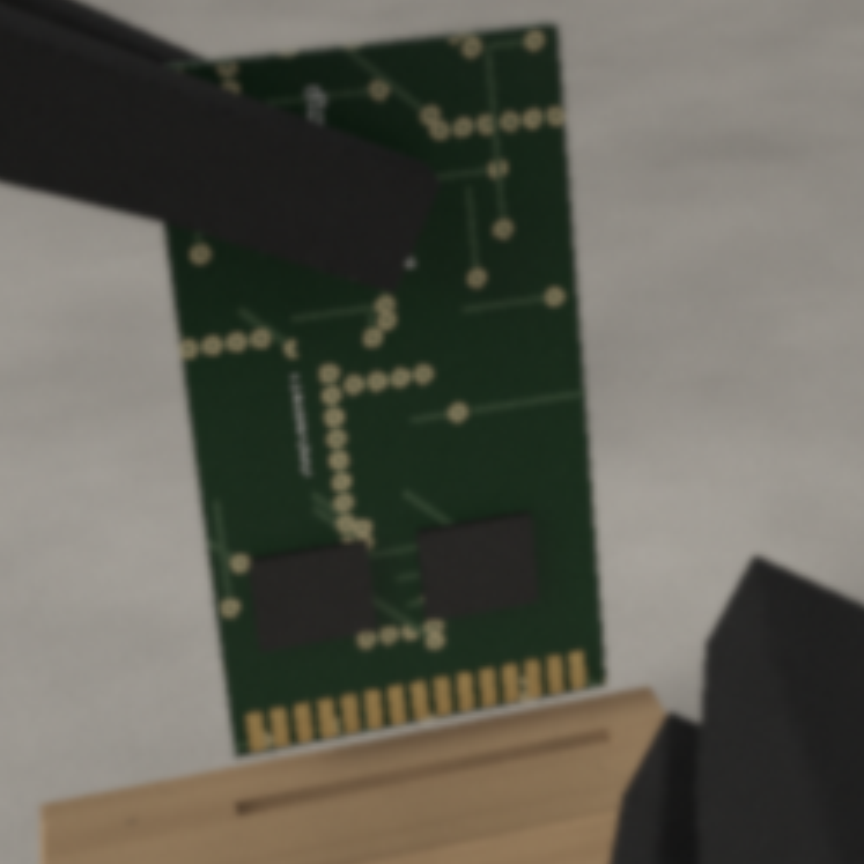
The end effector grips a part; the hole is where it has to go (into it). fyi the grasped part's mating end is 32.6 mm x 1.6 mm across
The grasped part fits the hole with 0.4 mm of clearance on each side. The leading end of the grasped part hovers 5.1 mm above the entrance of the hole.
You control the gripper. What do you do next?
It's lined up and straight, so slide it straight in.
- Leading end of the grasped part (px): [424, 718]
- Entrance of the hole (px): [428, 770]
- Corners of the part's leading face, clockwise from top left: [233, 750], [603, 679], [607, 687], [235, 759]
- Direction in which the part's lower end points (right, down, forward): [0.05, 0.95, 0.31]
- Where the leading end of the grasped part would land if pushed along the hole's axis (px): [429, 769]
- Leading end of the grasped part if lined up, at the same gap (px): [423, 719]
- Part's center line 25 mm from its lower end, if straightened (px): [396, 453]
